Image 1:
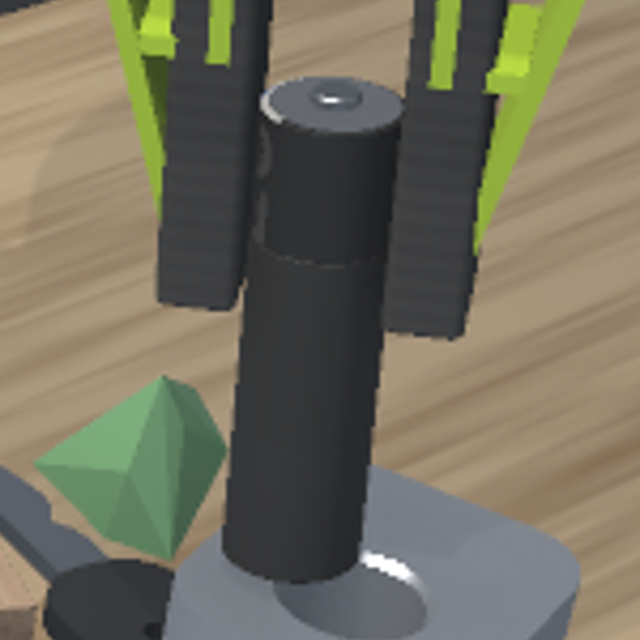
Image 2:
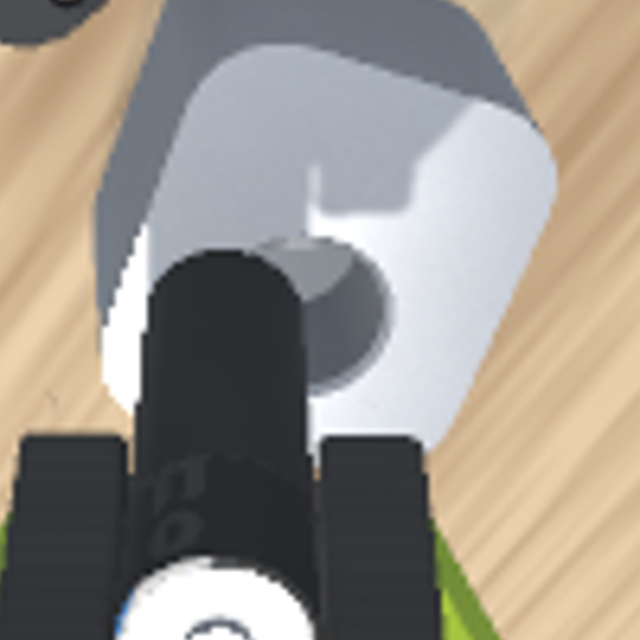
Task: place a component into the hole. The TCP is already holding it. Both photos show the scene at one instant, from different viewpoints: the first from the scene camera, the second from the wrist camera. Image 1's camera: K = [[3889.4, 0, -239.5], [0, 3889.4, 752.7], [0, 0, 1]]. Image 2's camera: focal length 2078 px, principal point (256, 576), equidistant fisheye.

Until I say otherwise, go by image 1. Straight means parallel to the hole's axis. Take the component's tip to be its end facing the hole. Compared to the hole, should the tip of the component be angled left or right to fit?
Left.

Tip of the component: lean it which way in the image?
Left

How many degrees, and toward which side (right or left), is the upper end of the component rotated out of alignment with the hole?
5° to the left

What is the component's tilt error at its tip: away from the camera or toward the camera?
The tip is off by 2° toward the camera.

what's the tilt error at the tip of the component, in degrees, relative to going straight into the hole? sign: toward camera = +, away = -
+2°

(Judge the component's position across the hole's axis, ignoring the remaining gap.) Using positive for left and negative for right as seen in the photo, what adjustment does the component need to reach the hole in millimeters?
-7.4 mm

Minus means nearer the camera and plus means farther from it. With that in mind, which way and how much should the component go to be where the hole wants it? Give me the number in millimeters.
-1.7 mm
